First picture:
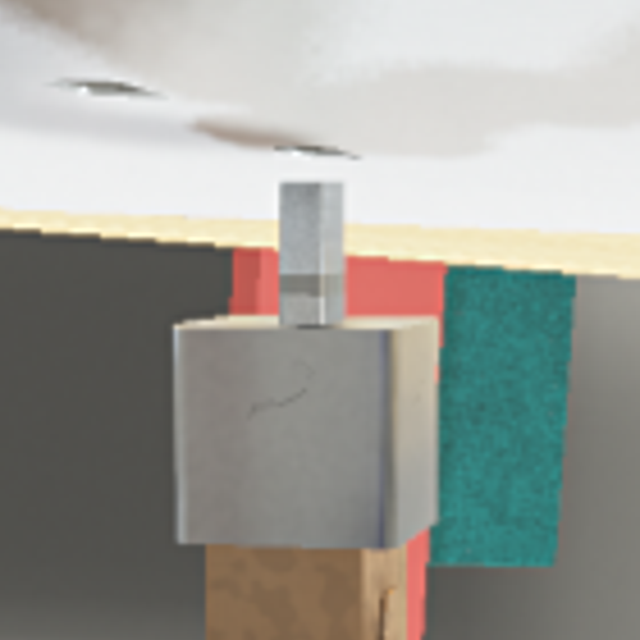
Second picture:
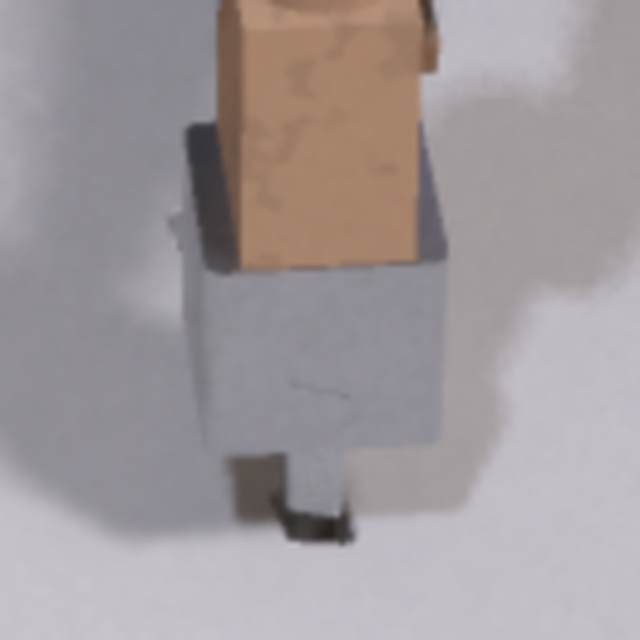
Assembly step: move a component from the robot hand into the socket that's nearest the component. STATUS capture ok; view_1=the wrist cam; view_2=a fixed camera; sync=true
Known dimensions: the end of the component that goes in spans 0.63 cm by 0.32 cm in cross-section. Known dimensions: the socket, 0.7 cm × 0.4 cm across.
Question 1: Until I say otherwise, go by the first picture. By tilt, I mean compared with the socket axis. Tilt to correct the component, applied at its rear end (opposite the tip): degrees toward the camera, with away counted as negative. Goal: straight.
3°
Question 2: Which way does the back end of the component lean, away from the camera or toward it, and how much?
Away from the camera, 3 degrees.
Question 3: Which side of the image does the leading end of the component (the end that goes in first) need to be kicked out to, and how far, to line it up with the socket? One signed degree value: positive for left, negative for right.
-3°
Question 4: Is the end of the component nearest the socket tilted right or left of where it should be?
left
